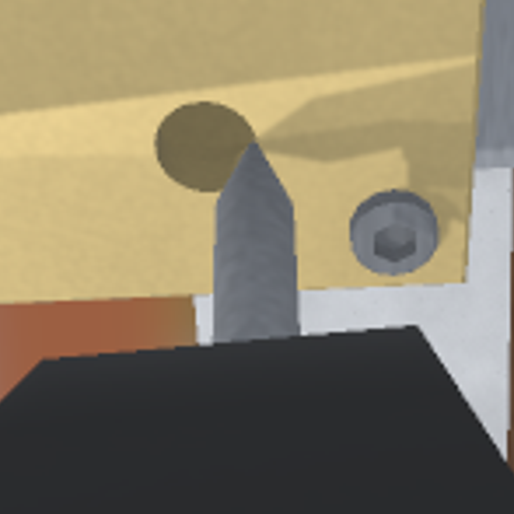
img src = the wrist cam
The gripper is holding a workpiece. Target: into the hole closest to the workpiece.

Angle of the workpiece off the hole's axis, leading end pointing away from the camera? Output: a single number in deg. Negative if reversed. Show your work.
If it were straight, the workpiece would be seen about 32° from end-on
It's seen about 32° from end-on
Its rear end leans 32 - 32 = 0°
Answer: 0
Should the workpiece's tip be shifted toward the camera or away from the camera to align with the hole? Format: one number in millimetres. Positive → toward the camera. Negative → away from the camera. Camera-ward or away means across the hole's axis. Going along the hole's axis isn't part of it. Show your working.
Leading end at (253, 147), hole at (206, 148)
Gap along the axis ≈ 0.1 mm
Pushed straight in, it lands at (253, 145)
Its miss has a component of 4.6 px toward the camera
Scale that way ≈ 13.5 px/mm
Offset = 4.6 / 13.5 = 0.3 mm
Answer: -0.3
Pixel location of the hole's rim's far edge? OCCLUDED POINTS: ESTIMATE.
(207, 192)
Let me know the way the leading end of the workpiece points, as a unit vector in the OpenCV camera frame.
[-0.07, -0.75, 0.66]
